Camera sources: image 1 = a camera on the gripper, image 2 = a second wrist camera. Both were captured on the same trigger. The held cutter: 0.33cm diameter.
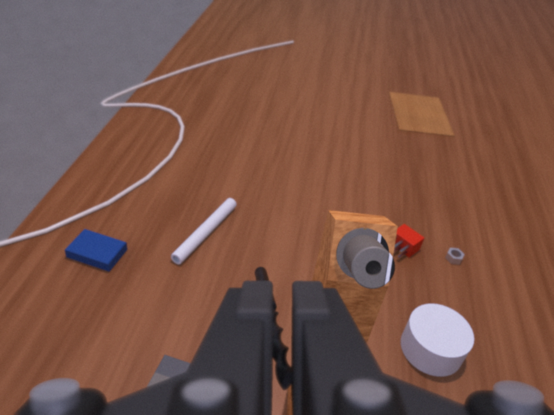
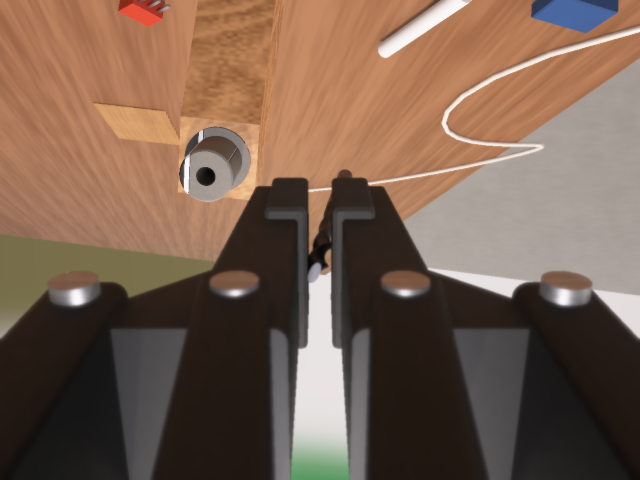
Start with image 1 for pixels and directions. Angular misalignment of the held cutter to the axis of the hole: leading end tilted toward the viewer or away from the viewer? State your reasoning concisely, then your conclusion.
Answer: If it were straight, the held cutter would be seen about 16° from end-on
It's seen about 18° from end-on
Its rear end leans 18 - 16 = 2° away from the viewer, so its leading end points toward the viewer
Answer: toward

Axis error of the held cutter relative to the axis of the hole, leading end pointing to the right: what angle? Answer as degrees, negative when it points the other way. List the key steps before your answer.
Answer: Leading end at (260, 272)
50 mm back along its center line: (282, 359)
If it were straight, that would be at (257, 354)
The difference has a component of 21.2 px to the right
At about 5.75 px/mm, that's 21.2 / 5.75 = 3.7 mm
Its rear end leans asin(3.7 / 50) = 4° that way, so its leading end points to the left
Answer: -4
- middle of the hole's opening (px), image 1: (373, 268)
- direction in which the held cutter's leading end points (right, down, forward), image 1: [-0.11, -0.18, 0.98]
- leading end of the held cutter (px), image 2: (345, 176)
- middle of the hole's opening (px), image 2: (205, 176)
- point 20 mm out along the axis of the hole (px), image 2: (186, 202)
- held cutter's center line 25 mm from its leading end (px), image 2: (335, 208)
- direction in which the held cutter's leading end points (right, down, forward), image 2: [0.11, -0.33, 0.94]
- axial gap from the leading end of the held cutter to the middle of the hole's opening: 1.6 mm
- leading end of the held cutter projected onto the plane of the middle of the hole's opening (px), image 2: (345, 174)
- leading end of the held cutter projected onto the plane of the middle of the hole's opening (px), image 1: (260, 270)
